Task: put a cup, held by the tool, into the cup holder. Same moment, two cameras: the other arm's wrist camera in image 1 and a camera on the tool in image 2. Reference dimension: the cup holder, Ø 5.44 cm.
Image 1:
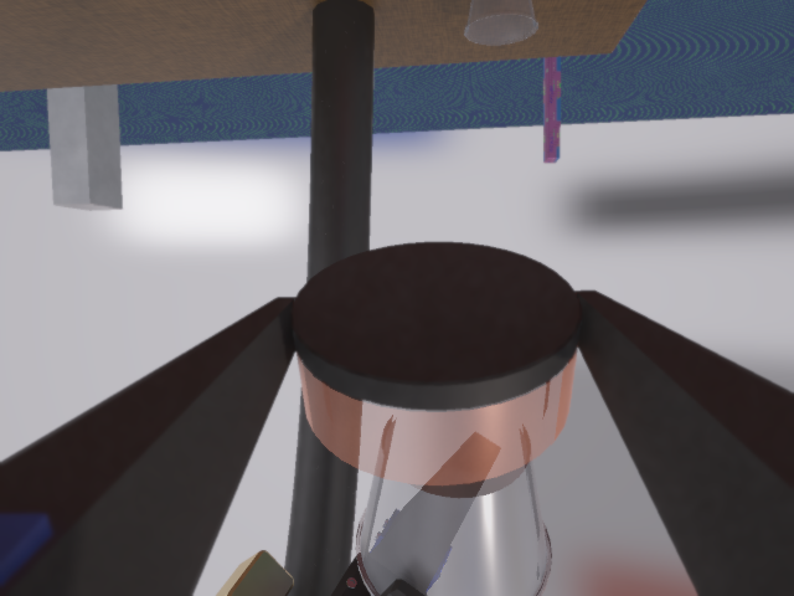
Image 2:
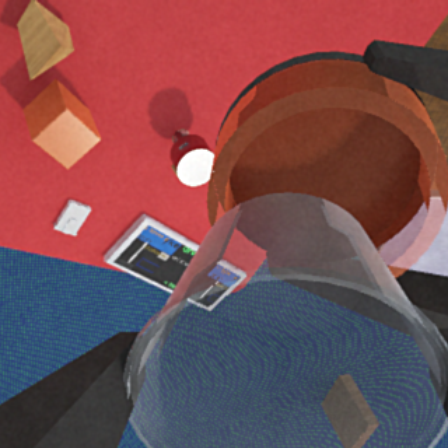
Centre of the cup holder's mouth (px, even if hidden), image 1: x=434, y=385
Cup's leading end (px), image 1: x=455, y=439
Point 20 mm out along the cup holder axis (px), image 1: x=435, y=445
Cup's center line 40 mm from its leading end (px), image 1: x=452, y=533
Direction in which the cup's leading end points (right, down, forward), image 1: [-0.03, -0.87, -0.49]
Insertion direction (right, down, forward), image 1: [-0.04, -0.87, -0.48]
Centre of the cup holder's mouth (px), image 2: x=325, y=207
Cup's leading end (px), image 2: x=284, y=271
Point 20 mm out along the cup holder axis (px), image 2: x=329, y=250
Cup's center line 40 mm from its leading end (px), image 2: x=285, y=393
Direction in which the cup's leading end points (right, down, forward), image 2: [0.07, -0.67, 0.74]
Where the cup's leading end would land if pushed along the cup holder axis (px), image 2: x=285, y=212
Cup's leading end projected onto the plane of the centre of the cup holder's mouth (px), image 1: x=455, y=362
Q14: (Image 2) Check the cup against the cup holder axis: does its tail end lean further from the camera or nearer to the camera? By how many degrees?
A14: Nearer, 1°
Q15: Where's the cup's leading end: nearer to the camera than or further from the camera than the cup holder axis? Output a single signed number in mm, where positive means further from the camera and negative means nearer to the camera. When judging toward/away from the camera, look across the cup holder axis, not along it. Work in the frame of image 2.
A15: 0.9
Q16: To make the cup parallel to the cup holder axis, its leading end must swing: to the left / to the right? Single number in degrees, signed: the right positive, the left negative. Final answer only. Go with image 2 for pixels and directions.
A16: 0
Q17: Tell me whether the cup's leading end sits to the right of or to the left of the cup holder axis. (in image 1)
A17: Right
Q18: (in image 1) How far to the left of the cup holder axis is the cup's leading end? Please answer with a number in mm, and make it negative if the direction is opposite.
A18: -5.4
